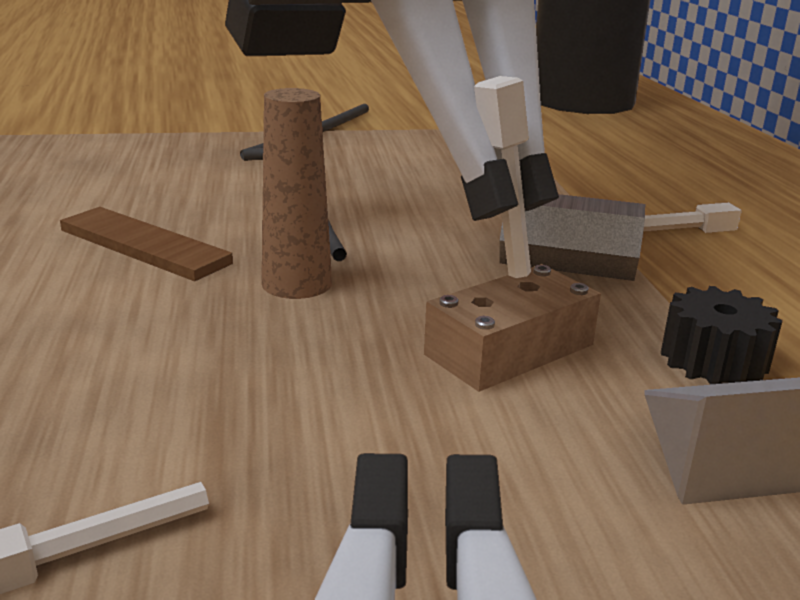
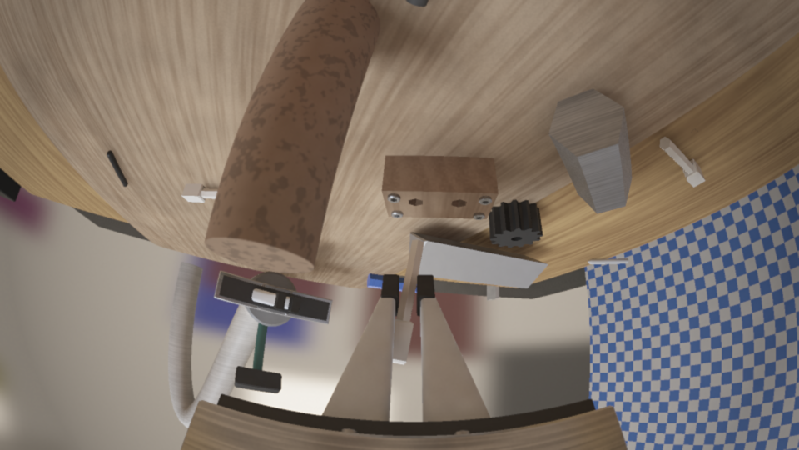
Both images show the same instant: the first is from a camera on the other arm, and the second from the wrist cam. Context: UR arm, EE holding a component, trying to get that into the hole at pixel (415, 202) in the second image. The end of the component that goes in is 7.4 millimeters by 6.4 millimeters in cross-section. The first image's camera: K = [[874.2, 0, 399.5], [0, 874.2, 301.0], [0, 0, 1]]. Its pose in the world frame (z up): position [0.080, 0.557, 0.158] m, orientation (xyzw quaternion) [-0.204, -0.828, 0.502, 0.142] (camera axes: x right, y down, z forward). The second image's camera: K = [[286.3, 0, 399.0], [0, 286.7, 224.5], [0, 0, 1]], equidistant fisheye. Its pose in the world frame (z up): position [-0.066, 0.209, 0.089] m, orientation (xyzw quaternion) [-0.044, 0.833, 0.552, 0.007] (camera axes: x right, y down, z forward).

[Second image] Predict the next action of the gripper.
Swing the component's back end 7° to the right and 8° further from the camera, pivoting on its tip. Turn it 3° anticlockwise, as seen from its back end. Move the component 2.1 mm to the left and 14.6 mm nearer to the camera. Then slide it straight in.
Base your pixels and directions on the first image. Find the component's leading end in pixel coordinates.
(519, 273)
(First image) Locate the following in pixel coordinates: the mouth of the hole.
(482, 302)
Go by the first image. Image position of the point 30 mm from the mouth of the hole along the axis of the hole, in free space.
(489, 221)
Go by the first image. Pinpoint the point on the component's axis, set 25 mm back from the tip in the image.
(511, 200)
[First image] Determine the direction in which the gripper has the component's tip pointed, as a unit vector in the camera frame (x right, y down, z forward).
[0.16, 0.90, 0.41]
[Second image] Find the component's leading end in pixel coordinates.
(418, 242)
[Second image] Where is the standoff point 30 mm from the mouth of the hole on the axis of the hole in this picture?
(413, 259)
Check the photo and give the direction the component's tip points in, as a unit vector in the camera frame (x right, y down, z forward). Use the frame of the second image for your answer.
[0.19, -0.84, 0.51]
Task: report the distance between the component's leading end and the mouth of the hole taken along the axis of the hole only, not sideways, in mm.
16.4
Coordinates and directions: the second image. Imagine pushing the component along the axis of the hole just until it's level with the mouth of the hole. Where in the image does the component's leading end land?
(419, 214)
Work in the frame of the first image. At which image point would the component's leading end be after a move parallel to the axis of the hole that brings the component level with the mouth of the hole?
(515, 317)
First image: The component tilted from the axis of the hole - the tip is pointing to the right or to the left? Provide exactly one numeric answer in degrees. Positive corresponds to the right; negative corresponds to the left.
+11
